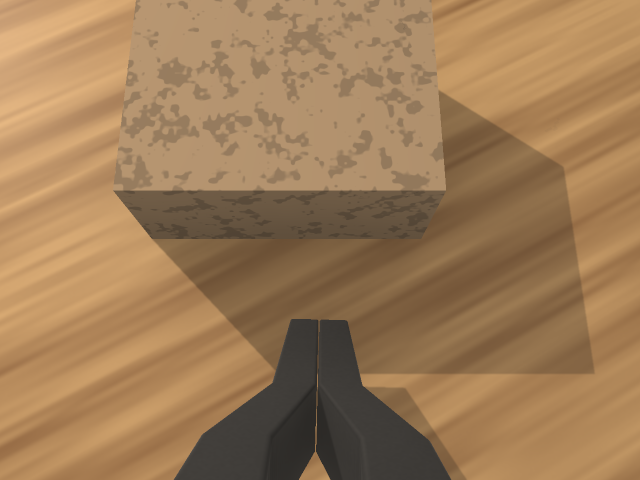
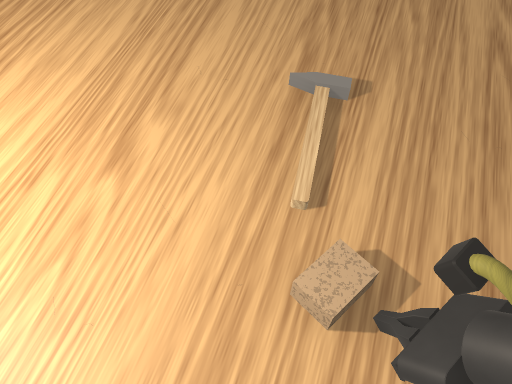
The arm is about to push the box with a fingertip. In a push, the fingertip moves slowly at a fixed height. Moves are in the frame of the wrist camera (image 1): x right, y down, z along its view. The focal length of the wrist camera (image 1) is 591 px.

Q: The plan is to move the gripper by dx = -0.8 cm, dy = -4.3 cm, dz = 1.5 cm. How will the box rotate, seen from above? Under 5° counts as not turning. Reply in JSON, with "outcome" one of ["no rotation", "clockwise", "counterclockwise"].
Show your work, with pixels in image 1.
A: The push goes from (318, 351) to (288, 169).
In image 1, it goes mostly up.
The center of mass is at (285, 122). Projected to the push's height, it's at (287, 138).
The push's line passes through the center of mass.
Pushing up, through the center of mass, slides it with almost no turn.
Answer: {"outcome": "no rotation"}

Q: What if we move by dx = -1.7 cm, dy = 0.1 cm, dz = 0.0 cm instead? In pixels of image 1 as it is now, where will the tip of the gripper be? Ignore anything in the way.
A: (243, 355)
